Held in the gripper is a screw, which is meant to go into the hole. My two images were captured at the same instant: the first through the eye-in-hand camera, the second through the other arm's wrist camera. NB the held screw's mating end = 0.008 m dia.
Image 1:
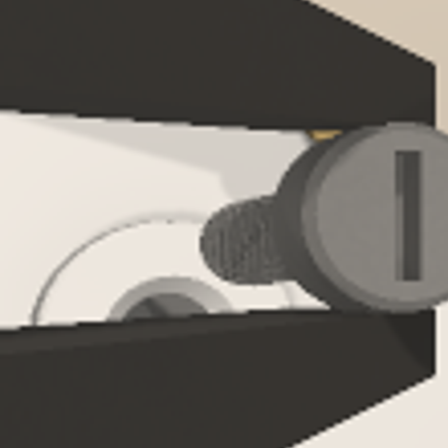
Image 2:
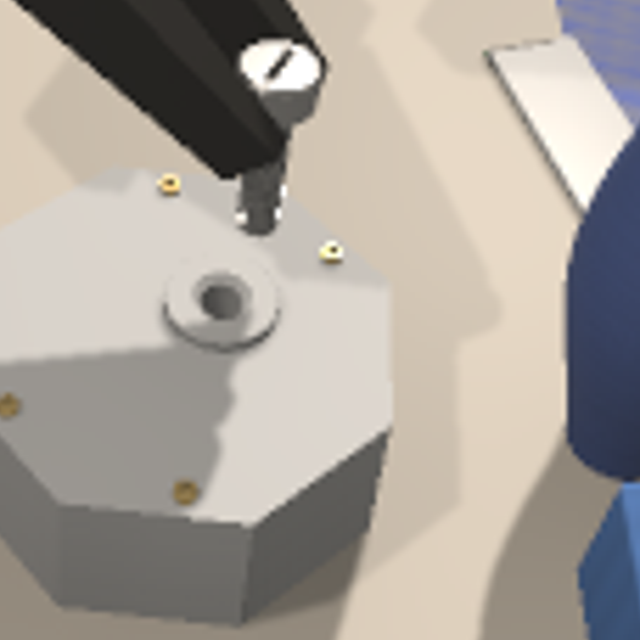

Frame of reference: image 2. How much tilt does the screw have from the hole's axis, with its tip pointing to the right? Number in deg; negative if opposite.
-1
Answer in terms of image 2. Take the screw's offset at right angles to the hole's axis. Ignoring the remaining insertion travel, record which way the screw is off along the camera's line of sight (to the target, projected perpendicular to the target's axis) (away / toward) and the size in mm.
Away, 7.8 mm
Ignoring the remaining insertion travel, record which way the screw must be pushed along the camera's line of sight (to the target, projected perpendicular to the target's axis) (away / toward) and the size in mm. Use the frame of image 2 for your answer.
Toward, 7.8 mm
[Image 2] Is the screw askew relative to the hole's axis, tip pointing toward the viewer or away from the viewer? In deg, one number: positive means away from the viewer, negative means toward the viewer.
-3
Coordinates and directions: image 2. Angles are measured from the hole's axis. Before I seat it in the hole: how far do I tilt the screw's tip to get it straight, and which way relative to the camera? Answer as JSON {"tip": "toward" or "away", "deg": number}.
{"tip": "away", "deg": 3}
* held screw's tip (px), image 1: (245, 244)
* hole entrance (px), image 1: (172, 336)
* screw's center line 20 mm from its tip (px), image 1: (323, 230)
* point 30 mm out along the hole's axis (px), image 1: (280, 349)
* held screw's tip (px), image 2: (256, 223)
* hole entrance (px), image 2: (221, 296)
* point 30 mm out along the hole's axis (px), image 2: (232, 187)
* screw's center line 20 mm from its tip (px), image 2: (268, 144)
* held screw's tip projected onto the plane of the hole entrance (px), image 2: (251, 268)
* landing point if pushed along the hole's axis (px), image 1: (200, 243)
